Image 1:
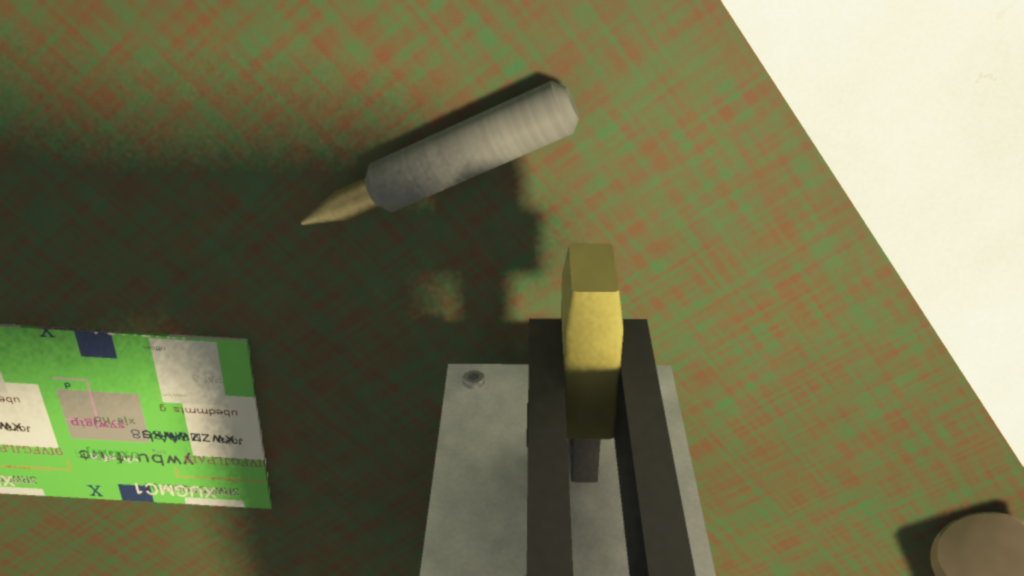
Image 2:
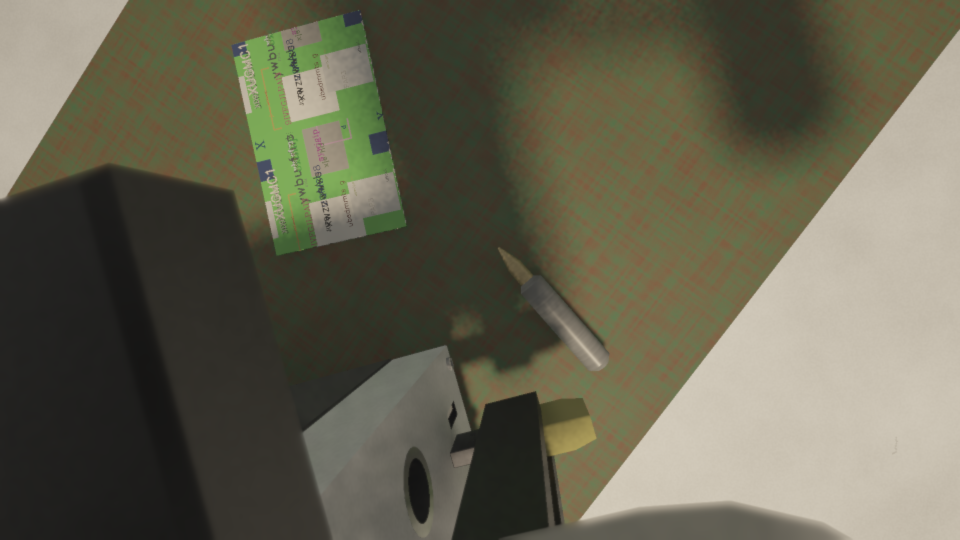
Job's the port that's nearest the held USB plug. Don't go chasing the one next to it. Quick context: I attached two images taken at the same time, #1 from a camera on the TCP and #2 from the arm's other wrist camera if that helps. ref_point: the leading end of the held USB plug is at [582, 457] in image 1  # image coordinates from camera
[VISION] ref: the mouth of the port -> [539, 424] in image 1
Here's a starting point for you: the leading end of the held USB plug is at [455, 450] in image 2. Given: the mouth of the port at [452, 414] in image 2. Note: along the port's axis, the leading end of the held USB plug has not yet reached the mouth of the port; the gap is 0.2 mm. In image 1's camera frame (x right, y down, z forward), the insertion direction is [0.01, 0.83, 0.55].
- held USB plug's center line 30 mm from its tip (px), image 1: [590, 318]
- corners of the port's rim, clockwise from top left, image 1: [527, 402], [552, 402], [553, 448], [526, 448]
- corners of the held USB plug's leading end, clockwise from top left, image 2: [456, 434], [460, 448], [453, 468], [449, 453]
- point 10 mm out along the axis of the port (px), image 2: [483, 406]
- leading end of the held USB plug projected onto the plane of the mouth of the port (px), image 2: [454, 450]
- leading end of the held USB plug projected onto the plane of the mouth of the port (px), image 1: [582, 458]
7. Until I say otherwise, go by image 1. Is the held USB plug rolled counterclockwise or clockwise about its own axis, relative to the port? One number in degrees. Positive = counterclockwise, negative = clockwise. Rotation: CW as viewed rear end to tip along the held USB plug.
0.0
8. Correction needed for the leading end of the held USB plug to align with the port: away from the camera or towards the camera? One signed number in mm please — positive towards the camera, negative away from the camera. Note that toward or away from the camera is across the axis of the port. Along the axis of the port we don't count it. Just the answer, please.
-8.1
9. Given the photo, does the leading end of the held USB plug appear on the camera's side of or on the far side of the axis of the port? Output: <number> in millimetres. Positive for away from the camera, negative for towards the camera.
-8.1
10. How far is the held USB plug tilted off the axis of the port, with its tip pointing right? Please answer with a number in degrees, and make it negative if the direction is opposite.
0.0
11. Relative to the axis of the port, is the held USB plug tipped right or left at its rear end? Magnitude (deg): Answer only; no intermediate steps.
0.0°
